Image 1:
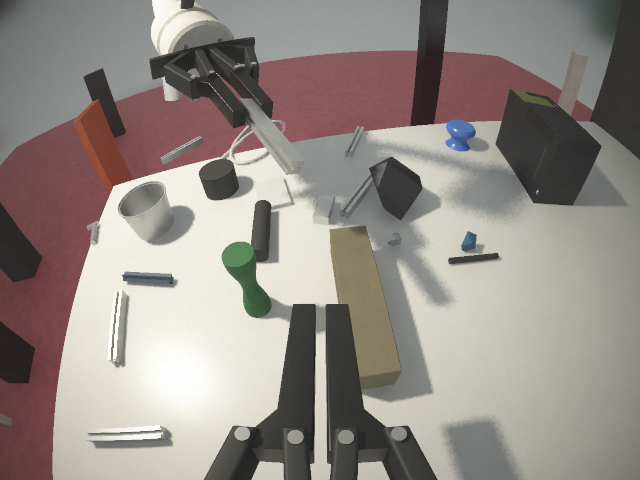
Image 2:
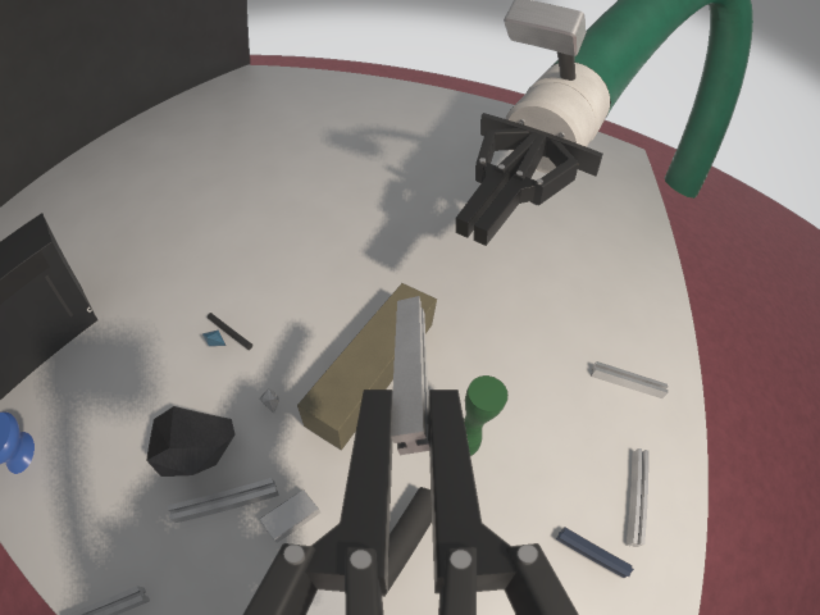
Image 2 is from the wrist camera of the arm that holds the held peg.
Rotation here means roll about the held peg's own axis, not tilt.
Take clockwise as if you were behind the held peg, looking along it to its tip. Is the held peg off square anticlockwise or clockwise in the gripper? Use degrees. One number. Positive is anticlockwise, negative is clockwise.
15

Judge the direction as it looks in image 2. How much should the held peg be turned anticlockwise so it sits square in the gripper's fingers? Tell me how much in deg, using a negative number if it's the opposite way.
-15

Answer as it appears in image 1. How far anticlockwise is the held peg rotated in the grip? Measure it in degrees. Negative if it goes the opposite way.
-15

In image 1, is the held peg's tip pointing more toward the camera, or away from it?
Toward
